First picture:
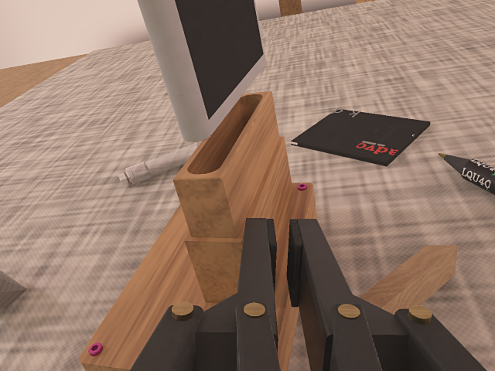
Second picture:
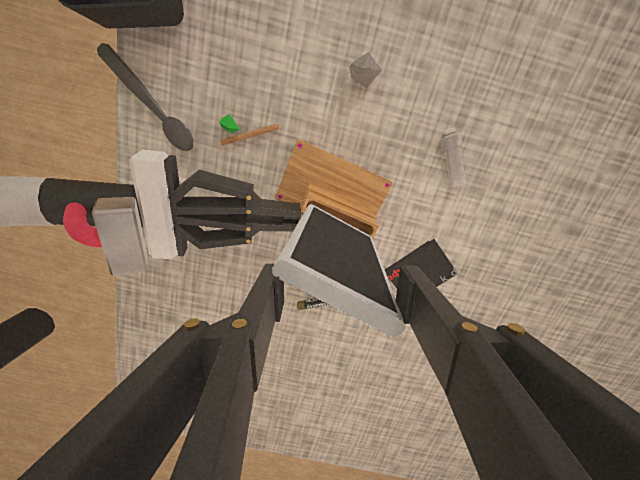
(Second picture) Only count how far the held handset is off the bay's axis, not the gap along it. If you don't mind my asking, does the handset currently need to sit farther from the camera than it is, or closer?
closer

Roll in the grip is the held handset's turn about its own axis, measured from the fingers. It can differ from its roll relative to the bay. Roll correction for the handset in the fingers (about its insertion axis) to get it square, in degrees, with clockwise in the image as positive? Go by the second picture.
-27.1°

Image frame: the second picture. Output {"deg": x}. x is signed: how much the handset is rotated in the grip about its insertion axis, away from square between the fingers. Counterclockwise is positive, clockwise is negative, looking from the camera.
{"deg": -27.1}

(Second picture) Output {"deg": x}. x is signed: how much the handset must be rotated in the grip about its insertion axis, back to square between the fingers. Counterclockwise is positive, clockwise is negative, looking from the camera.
{"deg": 27.1}

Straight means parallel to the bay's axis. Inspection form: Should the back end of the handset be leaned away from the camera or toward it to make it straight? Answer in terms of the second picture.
The back end should be leaned 1.9° away from the camera.

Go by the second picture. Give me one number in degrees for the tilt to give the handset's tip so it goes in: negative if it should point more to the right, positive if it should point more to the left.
+2.5°

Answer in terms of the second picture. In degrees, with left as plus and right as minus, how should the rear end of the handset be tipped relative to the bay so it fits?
-2.5°

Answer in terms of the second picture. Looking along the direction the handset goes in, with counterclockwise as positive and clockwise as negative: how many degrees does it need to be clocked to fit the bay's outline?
4.7°

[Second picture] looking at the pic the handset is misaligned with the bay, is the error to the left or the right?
to the left

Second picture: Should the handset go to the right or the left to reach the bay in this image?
The right

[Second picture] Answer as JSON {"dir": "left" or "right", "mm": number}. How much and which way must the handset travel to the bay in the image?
{"dir": "right", "mm": 2}
